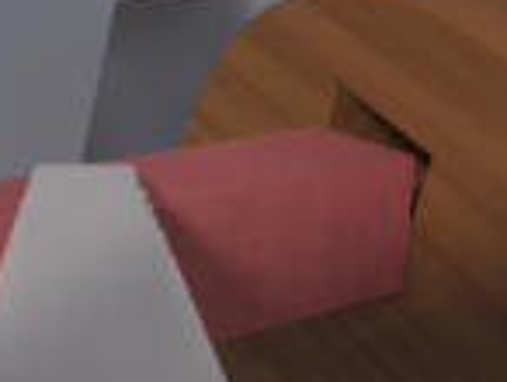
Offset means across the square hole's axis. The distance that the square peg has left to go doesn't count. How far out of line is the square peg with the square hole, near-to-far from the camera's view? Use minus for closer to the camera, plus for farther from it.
-1.3 mm
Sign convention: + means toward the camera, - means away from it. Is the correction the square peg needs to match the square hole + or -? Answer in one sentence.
The correction is -.
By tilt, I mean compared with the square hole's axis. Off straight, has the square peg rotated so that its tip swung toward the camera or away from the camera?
Away from the camera
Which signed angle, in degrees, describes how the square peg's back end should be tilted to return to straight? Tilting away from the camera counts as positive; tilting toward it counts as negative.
+4°
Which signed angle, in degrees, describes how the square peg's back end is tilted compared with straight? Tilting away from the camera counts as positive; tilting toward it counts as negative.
-4°
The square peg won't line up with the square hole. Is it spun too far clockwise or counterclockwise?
It's spun 19° too far counterclockwise.
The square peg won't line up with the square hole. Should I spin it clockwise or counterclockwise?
Spin it 19° clockwise.
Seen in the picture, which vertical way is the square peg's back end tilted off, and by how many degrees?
Up, 2°
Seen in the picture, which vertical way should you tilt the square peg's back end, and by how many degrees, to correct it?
Down, 2°
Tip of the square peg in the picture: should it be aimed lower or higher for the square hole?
higher
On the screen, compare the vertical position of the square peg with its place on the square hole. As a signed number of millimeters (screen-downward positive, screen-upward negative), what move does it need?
-3.3 mm
